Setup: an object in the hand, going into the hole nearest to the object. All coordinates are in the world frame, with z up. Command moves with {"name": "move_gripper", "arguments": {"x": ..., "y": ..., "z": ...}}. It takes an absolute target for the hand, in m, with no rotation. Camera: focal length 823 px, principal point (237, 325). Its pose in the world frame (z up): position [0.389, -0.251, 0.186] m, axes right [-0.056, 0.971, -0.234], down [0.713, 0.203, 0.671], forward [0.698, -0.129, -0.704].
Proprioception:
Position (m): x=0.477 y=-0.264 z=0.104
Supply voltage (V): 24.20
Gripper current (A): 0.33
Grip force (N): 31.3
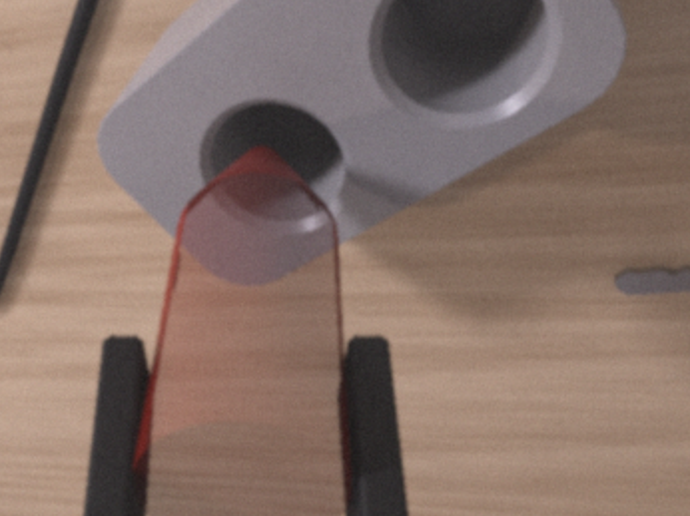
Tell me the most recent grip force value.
31.3 N
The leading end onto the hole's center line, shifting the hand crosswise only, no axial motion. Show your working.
Now at x=0.477 y=-0.264 z=0.104
Move by x=0.007 y=0.002 z=0.000
x: 0.477 + 0.007 = 0.484
y: -0.264 + 0.002 = -0.262
z: 0.104 + 0.000 = 0.104
Answer: {"name": "move_gripper", "arguments": {"x": 0.484, "y": -0.262, "z": 0.104}}
